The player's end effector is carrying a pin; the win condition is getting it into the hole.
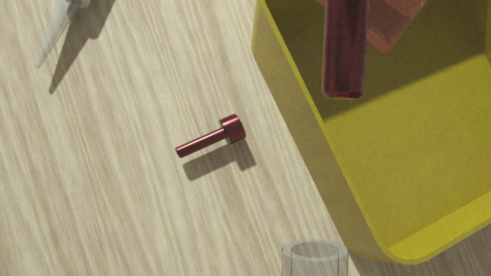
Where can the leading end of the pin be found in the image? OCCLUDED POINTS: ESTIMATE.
(342, 98)
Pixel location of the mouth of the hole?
(315, 249)
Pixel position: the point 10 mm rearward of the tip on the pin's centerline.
(346, 29)
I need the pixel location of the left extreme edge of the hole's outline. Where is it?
(291, 248)
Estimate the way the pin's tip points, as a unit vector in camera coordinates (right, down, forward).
[-0.04, 0.98, 0.17]
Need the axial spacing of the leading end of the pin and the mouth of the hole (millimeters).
24.5 mm
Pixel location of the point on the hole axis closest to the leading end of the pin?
(317, 98)
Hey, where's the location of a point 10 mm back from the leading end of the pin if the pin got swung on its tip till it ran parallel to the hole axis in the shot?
(344, 29)
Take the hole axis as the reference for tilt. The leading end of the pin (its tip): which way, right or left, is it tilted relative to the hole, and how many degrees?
Left, 2°
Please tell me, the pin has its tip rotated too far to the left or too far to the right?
Too far to the left.
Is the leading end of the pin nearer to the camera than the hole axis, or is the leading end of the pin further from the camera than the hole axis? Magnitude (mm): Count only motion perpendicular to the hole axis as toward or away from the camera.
Nearer, 1.2 mm
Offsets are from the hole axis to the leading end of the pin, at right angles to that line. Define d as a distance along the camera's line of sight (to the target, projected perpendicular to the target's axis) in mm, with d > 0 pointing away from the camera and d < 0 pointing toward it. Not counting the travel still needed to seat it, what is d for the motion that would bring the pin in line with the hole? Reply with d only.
1.2
